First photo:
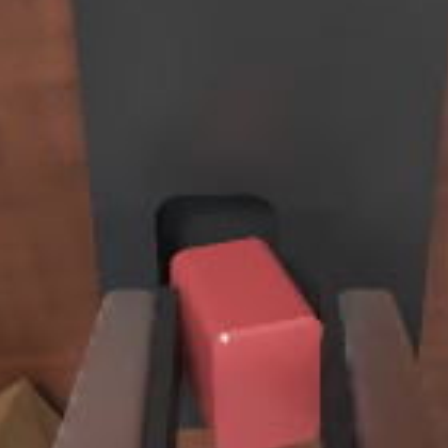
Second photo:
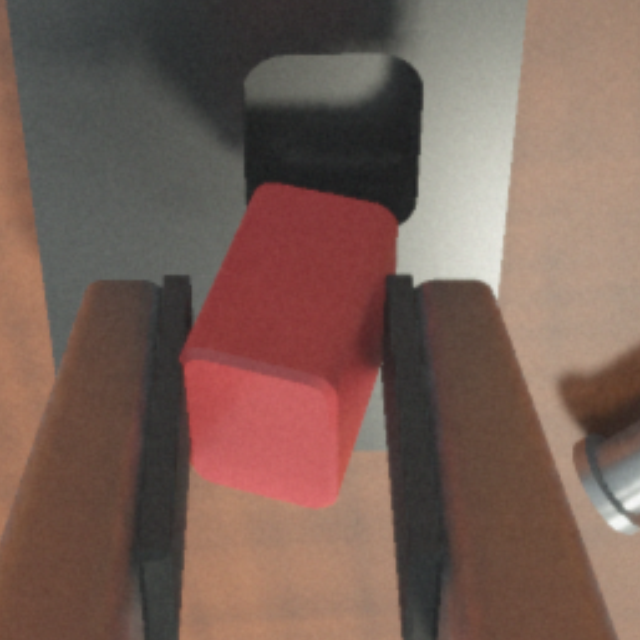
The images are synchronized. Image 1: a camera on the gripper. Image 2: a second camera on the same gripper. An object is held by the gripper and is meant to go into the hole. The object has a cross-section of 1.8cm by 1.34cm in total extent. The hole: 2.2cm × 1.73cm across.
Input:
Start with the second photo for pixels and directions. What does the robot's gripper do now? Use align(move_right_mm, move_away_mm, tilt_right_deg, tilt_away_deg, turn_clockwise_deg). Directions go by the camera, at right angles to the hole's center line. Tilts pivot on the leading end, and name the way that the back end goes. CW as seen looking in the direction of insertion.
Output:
align(1.0, -2.6, 18, -5, 0)

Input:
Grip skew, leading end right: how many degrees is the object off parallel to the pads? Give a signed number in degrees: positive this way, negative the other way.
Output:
17
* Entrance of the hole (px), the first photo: [216, 258]
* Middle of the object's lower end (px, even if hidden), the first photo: [220, 300]
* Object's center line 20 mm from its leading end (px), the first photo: [268, 386]
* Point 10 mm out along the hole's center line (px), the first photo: [214, 301]
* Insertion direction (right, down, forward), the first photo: [0.05, -0.53, 0.84]
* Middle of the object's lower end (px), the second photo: [327, 257]
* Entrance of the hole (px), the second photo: [332, 148]
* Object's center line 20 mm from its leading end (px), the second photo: [261, 426]
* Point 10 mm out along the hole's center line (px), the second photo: [335, 213]
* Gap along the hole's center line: 13.3 mm
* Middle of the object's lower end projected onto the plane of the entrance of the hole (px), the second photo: [322, 169]
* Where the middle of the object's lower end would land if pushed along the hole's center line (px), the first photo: [222, 243]
